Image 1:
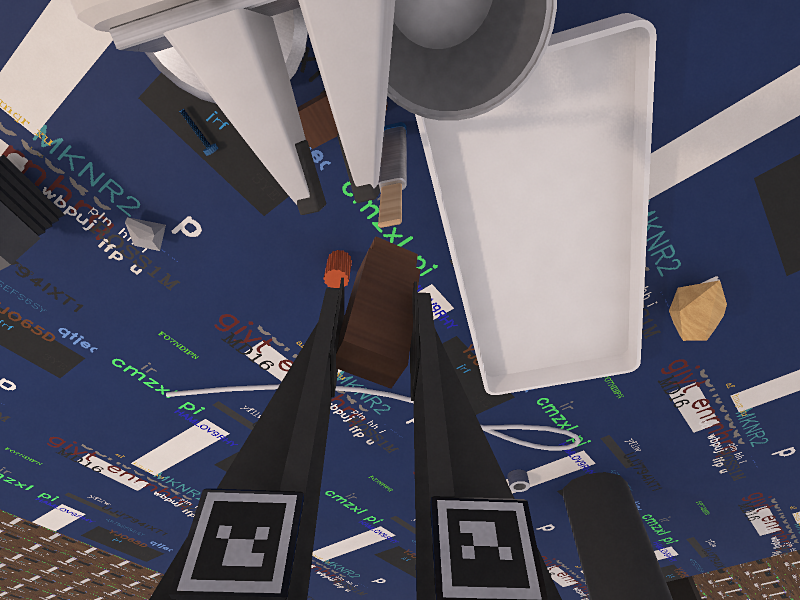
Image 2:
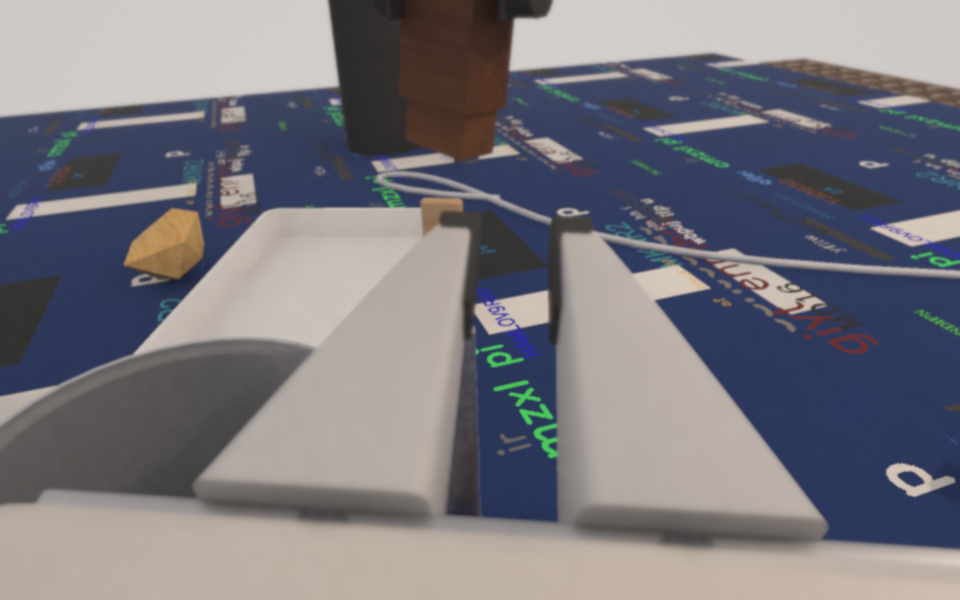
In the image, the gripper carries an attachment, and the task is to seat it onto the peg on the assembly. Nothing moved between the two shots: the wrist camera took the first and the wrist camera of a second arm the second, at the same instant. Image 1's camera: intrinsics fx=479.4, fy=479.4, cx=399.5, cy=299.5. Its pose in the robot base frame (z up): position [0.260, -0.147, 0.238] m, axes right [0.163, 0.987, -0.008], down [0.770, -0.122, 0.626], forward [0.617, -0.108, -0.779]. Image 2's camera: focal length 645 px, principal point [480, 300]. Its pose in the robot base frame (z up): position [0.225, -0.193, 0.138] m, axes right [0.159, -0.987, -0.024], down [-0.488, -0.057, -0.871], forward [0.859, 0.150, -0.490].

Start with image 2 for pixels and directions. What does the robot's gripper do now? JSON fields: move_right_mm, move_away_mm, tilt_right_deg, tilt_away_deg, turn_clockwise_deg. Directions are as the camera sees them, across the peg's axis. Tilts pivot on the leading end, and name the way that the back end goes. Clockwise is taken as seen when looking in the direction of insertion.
{"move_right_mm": -2.0, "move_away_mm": -7.0, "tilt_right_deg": -6, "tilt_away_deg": 1, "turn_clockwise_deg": -37}
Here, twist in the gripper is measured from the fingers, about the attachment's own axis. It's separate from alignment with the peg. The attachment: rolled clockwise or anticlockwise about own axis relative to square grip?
Clockwise
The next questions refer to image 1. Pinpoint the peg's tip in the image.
[389, 224]
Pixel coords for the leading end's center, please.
[391, 255]
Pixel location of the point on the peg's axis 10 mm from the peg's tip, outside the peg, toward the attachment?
[389, 239]
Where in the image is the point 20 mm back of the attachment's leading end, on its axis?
[383, 292]
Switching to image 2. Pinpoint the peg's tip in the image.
[441, 199]
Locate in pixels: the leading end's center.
[448, 147]
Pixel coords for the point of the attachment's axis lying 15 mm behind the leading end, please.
[453, 68]
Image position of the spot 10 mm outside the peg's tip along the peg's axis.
[438, 148]
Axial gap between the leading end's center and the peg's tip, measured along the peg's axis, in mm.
8.2 mm
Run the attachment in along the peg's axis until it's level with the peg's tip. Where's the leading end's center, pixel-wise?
[450, 186]
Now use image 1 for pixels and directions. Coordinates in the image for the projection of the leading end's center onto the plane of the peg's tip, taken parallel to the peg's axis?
[392, 242]
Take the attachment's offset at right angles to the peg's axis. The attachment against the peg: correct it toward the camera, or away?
toward the camera
